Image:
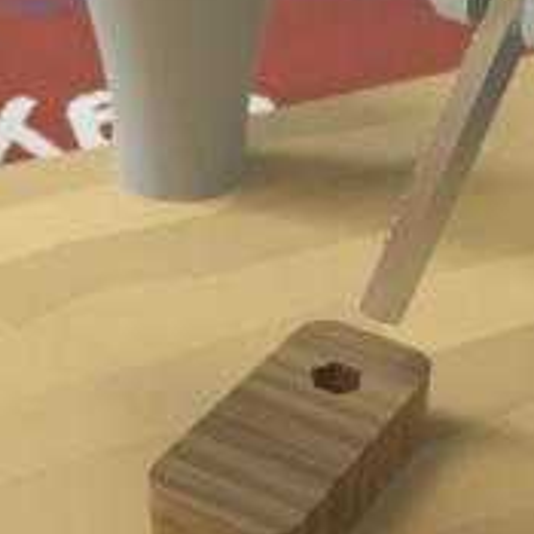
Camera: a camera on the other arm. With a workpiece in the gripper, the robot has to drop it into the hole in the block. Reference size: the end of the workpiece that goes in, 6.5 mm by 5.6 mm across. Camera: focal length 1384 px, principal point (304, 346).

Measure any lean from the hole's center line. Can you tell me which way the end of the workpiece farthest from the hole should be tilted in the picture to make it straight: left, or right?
Left
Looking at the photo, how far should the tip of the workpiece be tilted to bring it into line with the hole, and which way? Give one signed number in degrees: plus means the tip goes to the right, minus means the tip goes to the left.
16°
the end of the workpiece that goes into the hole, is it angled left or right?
left
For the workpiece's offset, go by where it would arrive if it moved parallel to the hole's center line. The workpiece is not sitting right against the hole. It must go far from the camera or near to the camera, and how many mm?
Near to the camera, by 2 mm.
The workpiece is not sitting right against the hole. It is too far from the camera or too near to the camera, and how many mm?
Too far from the camera, by 2 mm.
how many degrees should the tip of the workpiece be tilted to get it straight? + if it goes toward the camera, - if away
-7°
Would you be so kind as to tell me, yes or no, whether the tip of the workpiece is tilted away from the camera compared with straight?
No
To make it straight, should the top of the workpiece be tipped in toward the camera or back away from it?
It should be tipped 7 degrees in toward the camera.
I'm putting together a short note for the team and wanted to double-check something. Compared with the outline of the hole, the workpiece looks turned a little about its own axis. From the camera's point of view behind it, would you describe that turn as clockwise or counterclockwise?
Clockwise
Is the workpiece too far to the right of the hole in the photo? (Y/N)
Y
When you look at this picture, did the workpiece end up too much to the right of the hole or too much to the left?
right
